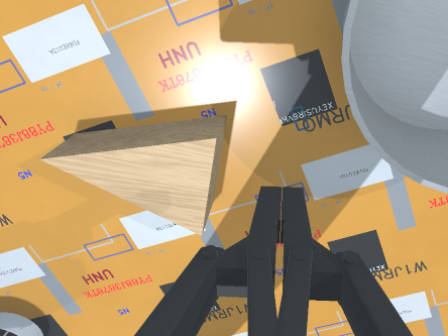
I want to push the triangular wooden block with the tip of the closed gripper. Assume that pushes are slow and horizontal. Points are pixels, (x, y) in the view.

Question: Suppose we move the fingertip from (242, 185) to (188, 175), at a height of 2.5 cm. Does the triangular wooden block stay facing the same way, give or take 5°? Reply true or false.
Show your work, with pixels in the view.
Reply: In the view, it goes mostly left.
The center of mass is at (163, 165). Projected to the push's height, it's at (159, 170).
The push's line passes through the center of mass.
Pushing left, through the center of mass, slides it with almost no turn.
Answer: true
